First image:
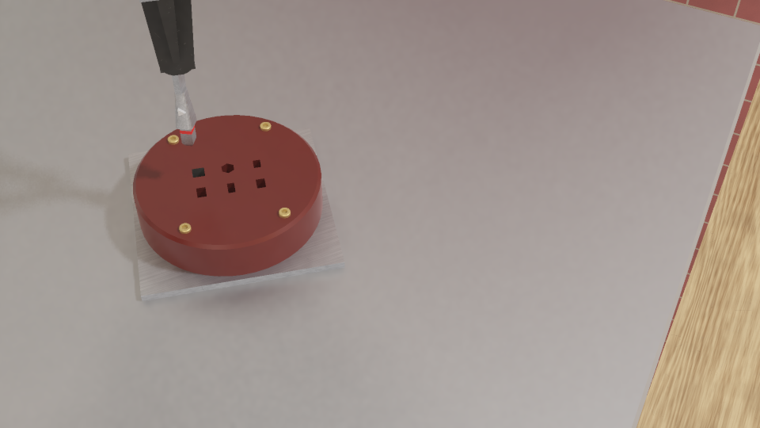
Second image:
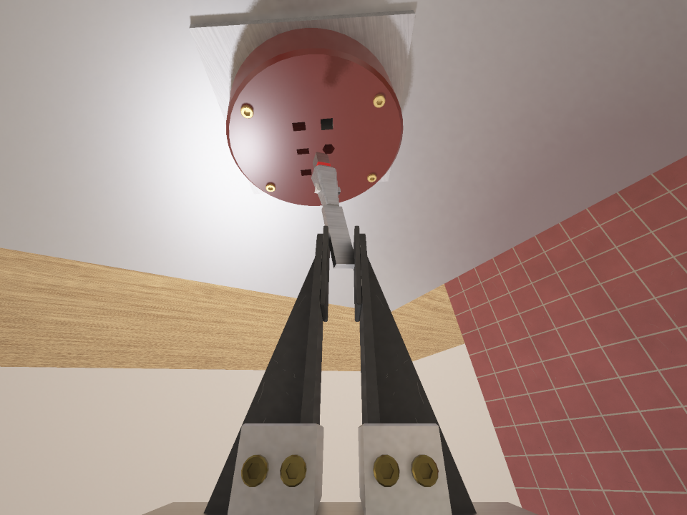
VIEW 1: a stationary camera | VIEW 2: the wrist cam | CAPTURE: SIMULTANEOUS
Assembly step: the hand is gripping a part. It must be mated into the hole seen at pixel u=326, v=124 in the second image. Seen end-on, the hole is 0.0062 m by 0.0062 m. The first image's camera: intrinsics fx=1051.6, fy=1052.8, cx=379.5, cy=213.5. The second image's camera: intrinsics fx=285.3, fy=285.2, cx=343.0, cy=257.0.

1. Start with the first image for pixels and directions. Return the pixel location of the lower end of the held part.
(189, 143)

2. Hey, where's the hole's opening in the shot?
(198, 172)

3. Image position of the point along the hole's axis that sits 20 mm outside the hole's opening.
(193, 144)

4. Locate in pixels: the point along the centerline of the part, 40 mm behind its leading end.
(178, 76)

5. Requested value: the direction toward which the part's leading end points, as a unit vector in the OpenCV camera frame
[0.01, 0.73, 0.69]

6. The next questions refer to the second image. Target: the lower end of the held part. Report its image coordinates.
(319, 155)

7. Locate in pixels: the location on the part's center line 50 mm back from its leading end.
(339, 242)

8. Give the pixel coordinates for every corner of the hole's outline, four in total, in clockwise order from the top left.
(320, 119), (332, 118), (333, 129), (321, 130)

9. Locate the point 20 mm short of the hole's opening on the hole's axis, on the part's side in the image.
(330, 149)

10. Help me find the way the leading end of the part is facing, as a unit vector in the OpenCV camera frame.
[-0.20, -0.83, 0.52]

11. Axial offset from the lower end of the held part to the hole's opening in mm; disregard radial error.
26.2 mm

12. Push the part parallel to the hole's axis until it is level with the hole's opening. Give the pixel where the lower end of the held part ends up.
(315, 122)

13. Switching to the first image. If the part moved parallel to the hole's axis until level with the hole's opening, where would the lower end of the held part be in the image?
(196, 181)

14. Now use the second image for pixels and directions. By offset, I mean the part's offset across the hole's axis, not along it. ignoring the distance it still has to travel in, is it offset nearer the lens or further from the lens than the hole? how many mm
nearer the lens, 1.9 mm

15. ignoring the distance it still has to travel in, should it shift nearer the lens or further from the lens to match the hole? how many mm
further from the lens, 1.9 mm

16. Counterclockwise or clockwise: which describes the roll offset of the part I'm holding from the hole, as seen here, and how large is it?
Clockwise, 21°.

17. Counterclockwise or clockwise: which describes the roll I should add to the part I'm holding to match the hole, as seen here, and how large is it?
Counterclockwise, 21°.

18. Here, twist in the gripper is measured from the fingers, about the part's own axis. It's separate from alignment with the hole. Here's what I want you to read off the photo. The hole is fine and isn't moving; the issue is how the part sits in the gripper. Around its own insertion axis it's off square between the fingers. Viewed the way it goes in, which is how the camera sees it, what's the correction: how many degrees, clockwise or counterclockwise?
20 degrees counterclockwise

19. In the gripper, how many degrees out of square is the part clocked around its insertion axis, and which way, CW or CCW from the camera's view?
20° CW

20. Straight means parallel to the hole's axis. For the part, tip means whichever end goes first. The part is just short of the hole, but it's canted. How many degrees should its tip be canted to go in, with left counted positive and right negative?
-4°

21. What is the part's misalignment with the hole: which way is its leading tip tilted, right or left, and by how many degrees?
Left, 4 degrees

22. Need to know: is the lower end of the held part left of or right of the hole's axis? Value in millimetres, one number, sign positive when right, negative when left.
-5.7

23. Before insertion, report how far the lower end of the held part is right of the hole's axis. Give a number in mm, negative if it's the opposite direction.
-5.7

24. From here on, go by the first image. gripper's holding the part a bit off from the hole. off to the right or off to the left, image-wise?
to the left

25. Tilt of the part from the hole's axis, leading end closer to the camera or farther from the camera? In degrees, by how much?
Closer, 4°

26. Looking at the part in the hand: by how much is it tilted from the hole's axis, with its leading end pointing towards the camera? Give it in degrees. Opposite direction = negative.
4
